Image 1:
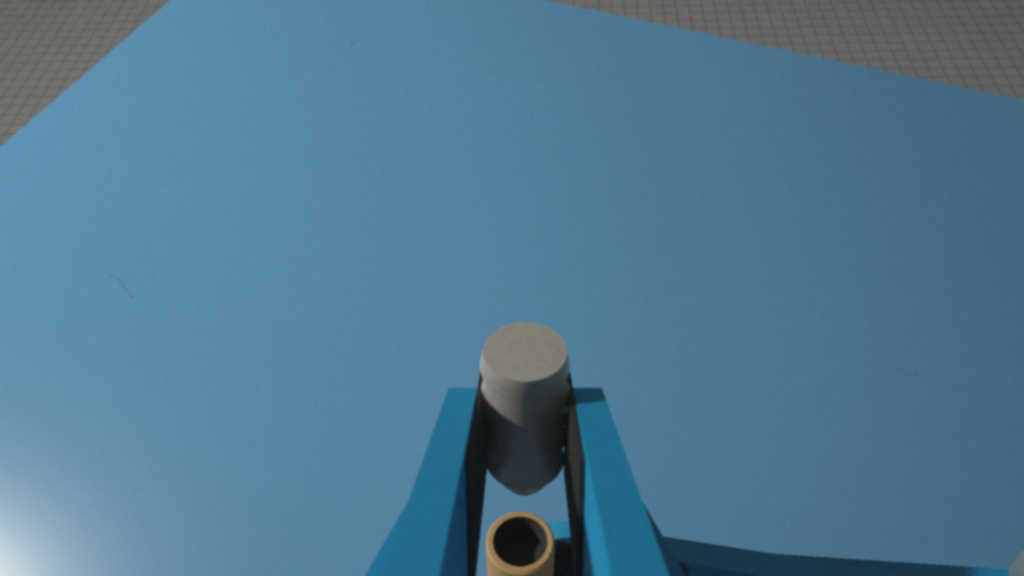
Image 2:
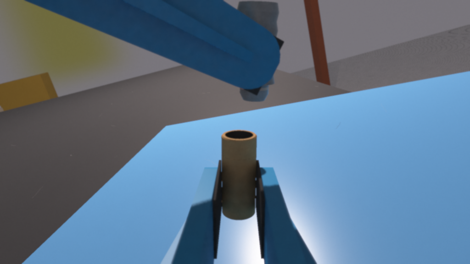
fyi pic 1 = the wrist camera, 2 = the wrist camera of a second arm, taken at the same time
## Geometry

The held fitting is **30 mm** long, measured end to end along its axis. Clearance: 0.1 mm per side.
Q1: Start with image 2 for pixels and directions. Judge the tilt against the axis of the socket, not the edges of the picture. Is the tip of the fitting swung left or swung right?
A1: It's swung left.
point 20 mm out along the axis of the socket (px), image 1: [519, 474]
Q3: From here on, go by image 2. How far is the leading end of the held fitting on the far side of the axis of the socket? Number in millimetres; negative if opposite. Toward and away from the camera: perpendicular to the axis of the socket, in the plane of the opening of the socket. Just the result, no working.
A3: +0.5
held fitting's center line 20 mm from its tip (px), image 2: [256, 37]
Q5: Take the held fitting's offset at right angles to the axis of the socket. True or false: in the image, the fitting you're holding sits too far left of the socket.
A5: False
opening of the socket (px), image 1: [520, 540]
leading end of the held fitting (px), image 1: [524, 477]
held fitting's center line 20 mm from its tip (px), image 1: [524, 398]
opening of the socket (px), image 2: [239, 134]
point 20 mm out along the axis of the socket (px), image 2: [239, 76]
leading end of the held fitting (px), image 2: [253, 99]
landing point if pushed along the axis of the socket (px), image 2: [253, 134]
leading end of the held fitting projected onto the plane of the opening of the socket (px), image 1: [524, 516]
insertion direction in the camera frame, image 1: [0.00, 0.76, 0.65]
